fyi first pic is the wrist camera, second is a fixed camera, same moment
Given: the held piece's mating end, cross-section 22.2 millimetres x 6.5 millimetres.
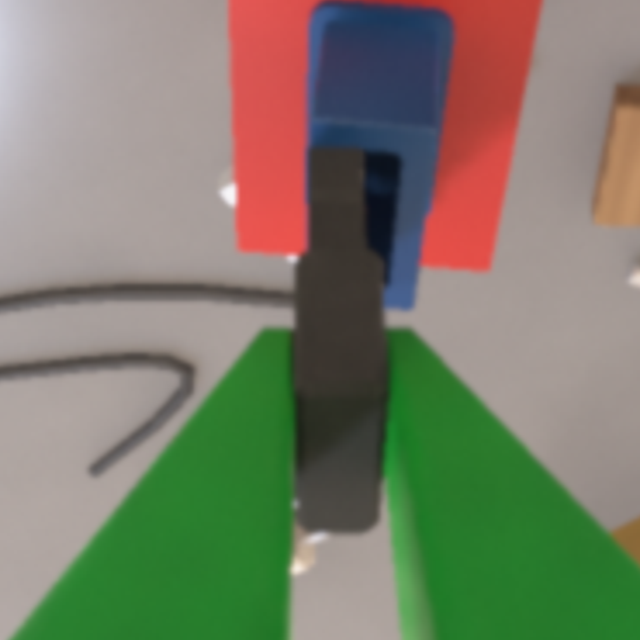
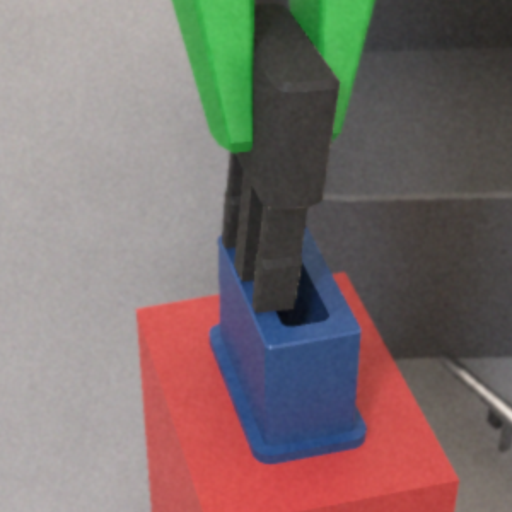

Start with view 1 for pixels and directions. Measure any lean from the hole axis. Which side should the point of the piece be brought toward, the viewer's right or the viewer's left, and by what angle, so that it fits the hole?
The viewer's right, 5°
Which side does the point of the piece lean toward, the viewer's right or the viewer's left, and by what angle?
The viewer's left, 5°
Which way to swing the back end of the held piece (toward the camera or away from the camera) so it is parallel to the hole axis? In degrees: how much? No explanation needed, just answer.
0 degrees
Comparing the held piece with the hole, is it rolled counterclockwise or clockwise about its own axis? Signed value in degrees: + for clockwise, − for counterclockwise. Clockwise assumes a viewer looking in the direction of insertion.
-1
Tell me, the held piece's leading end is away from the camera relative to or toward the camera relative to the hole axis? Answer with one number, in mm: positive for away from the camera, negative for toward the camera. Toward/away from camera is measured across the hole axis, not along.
-2.1
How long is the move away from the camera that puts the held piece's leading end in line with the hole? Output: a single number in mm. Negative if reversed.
2.1
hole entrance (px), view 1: (365, 224)
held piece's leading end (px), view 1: (333, 210)
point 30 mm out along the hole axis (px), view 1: (351, 399)
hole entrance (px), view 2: (286, 279)
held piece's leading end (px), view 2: (256, 273)
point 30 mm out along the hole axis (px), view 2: (289, 118)
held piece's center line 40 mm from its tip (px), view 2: (282, 49)
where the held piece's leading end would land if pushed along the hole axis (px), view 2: (256, 276)
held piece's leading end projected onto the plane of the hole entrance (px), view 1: (333, 207)
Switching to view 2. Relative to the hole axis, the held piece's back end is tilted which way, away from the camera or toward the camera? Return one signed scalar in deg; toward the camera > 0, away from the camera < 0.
-1
